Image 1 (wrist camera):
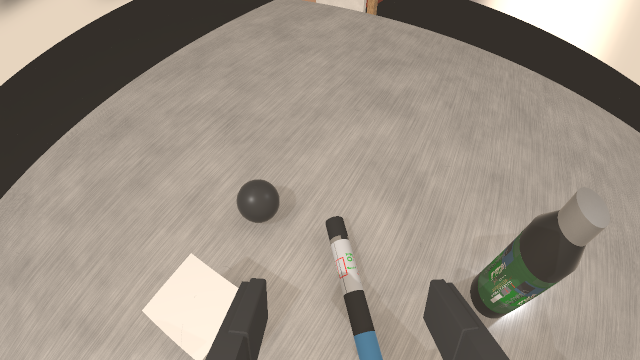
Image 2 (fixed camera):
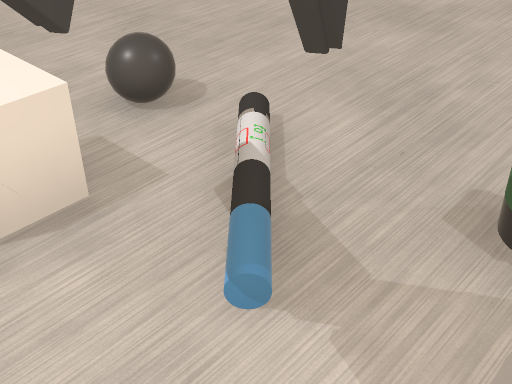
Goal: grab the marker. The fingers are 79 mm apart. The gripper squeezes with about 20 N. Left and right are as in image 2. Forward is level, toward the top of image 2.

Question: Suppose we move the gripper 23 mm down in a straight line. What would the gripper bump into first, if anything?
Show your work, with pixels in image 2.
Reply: Path of the gripper's tip: (187, 7) to (192, 75)
Height above the table: 89 mm to 66 mm
Nothing is in the way.
Answer: Nothing
